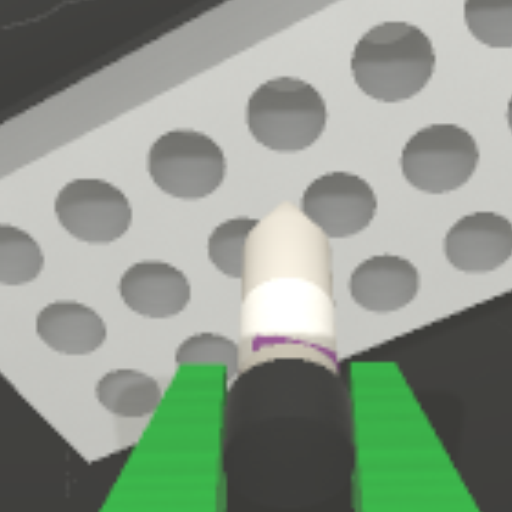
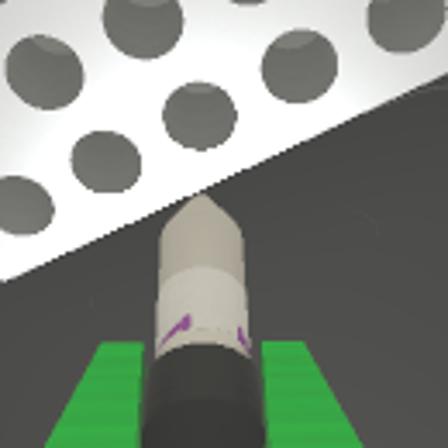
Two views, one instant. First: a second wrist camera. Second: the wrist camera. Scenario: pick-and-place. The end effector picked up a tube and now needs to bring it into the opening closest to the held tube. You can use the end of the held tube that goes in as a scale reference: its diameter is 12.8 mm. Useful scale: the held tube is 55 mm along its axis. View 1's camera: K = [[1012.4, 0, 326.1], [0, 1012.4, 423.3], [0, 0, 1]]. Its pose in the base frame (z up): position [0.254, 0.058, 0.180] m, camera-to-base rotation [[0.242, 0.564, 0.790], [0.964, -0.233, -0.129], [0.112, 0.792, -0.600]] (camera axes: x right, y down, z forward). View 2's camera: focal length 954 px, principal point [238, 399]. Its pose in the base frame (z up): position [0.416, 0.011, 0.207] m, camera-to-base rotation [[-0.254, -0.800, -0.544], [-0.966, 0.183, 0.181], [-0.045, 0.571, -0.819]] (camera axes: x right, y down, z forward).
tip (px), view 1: [286, 210]
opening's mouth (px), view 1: [286, 115]
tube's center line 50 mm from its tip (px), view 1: [288, 436]
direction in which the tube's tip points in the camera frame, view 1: [-0.03, -0.69, 0.72]
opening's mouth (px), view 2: [199, 117]
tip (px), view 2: [201, 202]
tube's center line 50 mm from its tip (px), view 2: [203, 416]
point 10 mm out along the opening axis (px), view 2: [200, 143]
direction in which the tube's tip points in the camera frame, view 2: [-0.03, -0.69, 0.72]
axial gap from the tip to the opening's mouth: 30.3 mm
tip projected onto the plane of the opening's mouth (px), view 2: [200, 115]
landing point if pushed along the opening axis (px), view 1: [285, 117]
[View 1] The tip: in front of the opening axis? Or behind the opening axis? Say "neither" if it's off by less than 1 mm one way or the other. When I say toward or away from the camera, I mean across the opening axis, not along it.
neither
